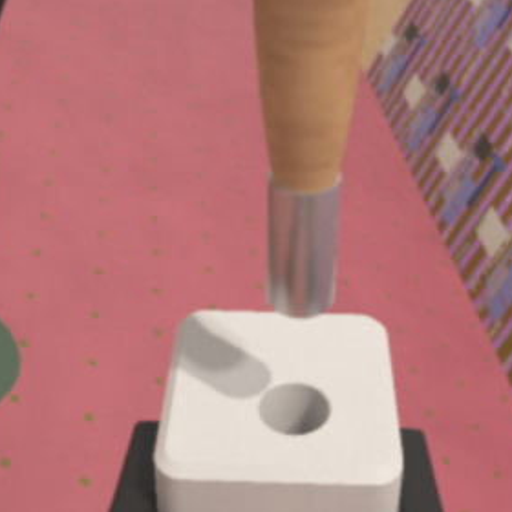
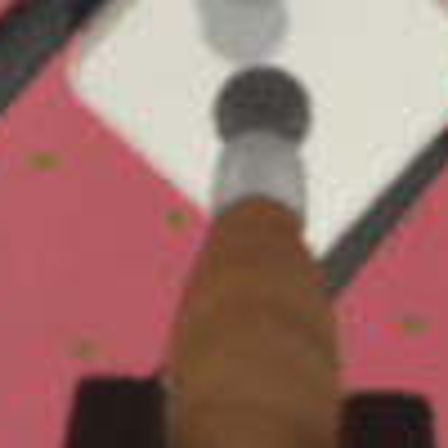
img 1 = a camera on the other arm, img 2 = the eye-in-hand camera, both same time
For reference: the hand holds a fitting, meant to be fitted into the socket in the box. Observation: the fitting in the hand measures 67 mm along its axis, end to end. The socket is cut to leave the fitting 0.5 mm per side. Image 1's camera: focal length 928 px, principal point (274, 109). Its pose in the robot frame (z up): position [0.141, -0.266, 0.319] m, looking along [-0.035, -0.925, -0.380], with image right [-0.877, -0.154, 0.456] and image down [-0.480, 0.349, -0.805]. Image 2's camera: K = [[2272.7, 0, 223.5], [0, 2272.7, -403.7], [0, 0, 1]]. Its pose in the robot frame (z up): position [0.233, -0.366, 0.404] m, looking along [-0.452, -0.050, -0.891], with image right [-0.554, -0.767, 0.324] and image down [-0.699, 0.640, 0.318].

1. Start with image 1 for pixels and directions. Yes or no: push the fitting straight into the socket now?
Yes. It's lined up and straight, so push it straight in.
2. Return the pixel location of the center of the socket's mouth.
(293, 406)
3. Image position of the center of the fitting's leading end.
(300, 298)
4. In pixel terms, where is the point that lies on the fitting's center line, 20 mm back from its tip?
(305, 128)
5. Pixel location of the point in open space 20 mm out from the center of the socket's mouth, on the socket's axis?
(298, 260)
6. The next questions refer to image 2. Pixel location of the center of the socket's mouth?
(262, 114)
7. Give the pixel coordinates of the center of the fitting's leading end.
(260, 177)
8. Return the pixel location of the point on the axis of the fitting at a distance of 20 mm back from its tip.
(256, 270)
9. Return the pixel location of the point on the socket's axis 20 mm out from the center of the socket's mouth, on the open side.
(259, 191)
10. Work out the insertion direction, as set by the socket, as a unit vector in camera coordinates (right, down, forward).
[0.03, -0.05, 1.00]
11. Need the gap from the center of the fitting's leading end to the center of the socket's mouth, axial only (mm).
15 mm
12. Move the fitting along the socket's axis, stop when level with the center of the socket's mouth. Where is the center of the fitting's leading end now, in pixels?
(262, 118)
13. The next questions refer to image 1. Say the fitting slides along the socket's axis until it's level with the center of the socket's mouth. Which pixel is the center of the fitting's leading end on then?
(296, 408)
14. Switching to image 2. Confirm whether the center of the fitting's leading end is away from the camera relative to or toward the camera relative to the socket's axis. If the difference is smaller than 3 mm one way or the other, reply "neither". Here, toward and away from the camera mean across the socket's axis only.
neither
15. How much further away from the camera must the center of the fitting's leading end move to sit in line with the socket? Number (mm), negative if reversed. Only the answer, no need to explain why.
0
